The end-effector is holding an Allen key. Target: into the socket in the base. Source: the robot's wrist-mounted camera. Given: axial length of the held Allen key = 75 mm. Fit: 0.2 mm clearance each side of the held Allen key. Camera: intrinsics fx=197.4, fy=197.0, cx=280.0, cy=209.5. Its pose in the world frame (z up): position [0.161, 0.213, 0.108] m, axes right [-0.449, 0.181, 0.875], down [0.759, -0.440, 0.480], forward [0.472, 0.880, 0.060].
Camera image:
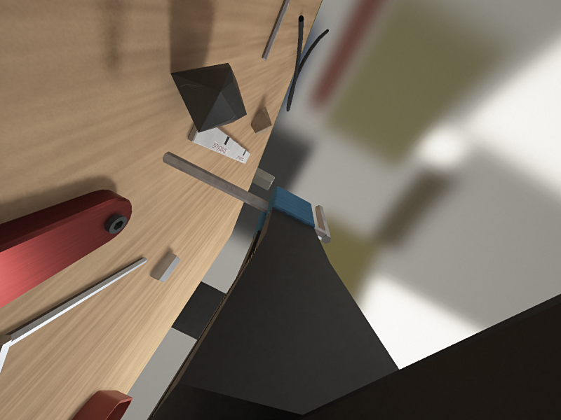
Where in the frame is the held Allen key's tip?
(165, 156)
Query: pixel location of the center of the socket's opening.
(118, 225)
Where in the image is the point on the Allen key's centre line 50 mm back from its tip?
(282, 215)
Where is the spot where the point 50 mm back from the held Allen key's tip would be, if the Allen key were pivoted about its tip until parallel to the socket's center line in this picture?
(283, 220)
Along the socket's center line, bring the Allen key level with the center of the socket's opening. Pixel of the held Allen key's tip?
(142, 144)
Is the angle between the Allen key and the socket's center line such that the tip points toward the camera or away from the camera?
Toward
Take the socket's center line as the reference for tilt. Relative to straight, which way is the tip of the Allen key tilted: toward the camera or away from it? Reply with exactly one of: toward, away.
toward
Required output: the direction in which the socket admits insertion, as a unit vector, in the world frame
[0.00, 0.00, -1.00]
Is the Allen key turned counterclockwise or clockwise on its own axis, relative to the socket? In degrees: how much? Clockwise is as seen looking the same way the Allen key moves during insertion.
Unclear from this view: somewhere between 25 degrees clockwise and 10 degrees counterclockwise. A closer look or another angle would help.
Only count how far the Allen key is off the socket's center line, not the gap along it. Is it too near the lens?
Yes
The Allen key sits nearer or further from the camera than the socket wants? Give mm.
Nearer, 19 mm.
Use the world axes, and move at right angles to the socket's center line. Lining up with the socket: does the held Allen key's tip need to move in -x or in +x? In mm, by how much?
+x, 36 mm
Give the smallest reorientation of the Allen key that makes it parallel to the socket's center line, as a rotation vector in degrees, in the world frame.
[9, -3, 0]
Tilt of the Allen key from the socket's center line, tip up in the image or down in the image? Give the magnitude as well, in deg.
Down, 4 degrees
